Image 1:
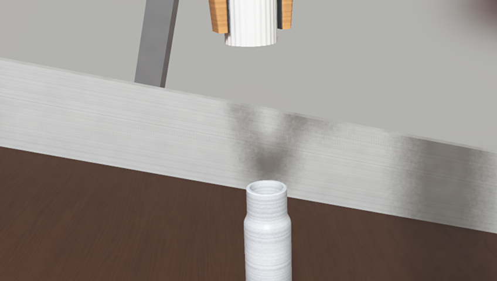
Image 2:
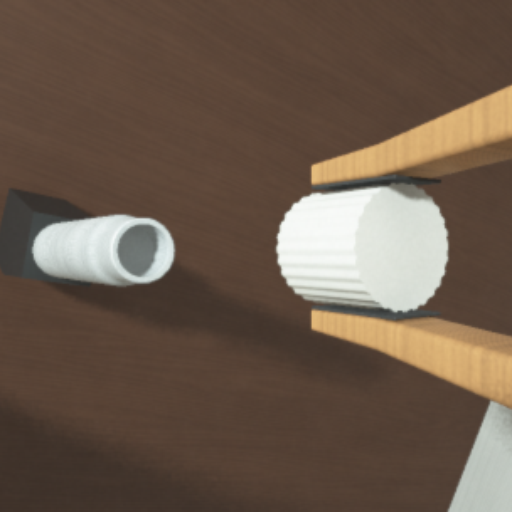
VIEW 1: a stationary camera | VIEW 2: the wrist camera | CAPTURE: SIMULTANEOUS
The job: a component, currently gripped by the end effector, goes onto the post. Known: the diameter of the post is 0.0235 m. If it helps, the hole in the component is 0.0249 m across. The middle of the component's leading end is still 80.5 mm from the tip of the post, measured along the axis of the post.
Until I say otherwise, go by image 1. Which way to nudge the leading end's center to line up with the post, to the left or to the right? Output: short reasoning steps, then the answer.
Leading end at [251, 42], post at [266, 187]
Gap along the axis ≈ 80.5 mm
Pushed straight on, it lands at [255, 176]
Its miss has a component of 10.9 px to the left
Scale that way ≈ 1.71 px/mm
Offset = 10.9 / 1.71 = 6.4 mm
Final answer: right
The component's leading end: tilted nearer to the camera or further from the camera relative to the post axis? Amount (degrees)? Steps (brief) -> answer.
If it were straight, the component would be seen about 82° from end-on
It's seen about 81° from end-on
Its rear end leans 82 - 81 = 1° nearer to the camera, so its leading end points further from the camera
Final answer: further, 1°
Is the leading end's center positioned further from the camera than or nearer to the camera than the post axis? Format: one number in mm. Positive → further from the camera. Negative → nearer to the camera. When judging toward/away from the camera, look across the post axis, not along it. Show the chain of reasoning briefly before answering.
Image 1: leading end at [251, 42], post at [266, 187]
Image 2: leading end at [323, 248], post at [144, 250]
Let g be the gap along the axis, d the offset away from image 1's camera, and s the offset to the right in image 1
s ≈ -6.4 mm
In image 1 it looks 81.3 mm out along the axis: 0.93 g + 0.37 d = 81.3
In image 2 it looks 46.0 mm out along the axis: 0.36 g + 0.89 d - 0.28 s = 46.0
Solving: g = 80.6 mm, d = 17.1 mm
Final answer: 17.1
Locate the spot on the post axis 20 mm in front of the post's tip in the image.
[265, 154]
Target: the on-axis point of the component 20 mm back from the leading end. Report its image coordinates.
[250, 5]
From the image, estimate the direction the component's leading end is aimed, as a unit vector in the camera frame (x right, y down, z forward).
[0.03, 0.95, 0.31]
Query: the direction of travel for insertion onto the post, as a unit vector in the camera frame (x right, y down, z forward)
[0.03, 0.96, 0.29]
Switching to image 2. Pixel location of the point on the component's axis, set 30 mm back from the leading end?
[402, 247]
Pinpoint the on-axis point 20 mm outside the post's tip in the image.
[166, 250]
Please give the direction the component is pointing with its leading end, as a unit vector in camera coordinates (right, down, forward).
[-0.59, -0.01, 0.81]
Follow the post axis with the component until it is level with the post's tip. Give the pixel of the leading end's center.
[192, 248]
